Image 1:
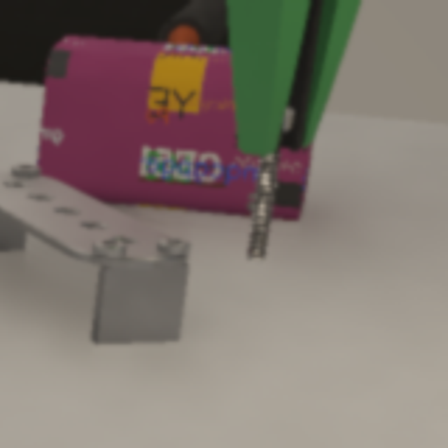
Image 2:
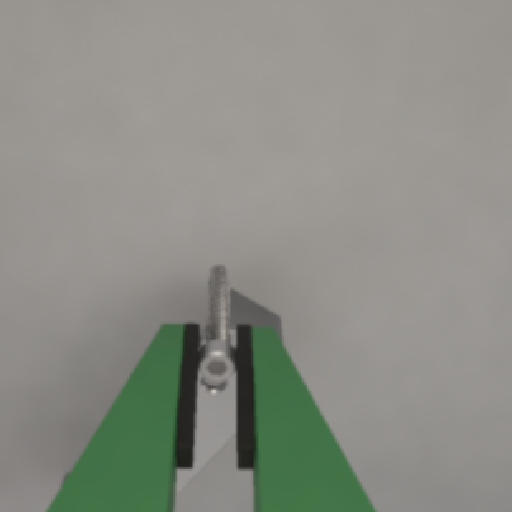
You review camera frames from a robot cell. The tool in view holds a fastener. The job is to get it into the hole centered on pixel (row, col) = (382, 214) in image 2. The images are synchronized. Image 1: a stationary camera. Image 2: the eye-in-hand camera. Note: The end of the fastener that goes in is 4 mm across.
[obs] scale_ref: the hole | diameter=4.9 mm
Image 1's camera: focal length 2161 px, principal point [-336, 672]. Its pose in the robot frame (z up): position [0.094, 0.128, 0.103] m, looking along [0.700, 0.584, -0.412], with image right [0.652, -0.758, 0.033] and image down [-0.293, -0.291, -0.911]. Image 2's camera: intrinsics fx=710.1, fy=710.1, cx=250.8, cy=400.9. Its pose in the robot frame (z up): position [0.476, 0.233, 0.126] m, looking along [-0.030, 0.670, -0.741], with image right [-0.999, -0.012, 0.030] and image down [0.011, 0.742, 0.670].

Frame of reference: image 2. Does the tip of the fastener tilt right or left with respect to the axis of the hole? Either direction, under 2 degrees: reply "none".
none
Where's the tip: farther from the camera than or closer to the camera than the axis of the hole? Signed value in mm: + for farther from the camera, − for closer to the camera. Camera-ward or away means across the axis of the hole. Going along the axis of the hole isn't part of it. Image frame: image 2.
-29.2
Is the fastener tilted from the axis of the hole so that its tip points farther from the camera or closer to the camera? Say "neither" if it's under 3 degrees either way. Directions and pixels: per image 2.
neither
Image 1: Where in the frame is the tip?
[255, 259]
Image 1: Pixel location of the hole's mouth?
[123, 240]
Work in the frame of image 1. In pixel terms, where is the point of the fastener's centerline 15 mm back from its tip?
[266, 179]
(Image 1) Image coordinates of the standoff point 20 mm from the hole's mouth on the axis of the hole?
[135, 138]
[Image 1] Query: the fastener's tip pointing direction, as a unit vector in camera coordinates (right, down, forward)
[-0.03, 0.92, 0.40]
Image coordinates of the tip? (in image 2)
[219, 272]
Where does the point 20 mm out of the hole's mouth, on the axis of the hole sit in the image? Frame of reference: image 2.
[213, 448]
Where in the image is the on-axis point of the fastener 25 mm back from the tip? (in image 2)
[217, 355]
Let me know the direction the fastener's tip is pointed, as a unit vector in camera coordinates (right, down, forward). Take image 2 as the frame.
[-0.02, -0.68, 0.73]
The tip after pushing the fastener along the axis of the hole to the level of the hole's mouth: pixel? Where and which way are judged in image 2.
[219, 267]
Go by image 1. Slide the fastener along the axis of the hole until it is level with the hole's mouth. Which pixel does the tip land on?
[254, 268]
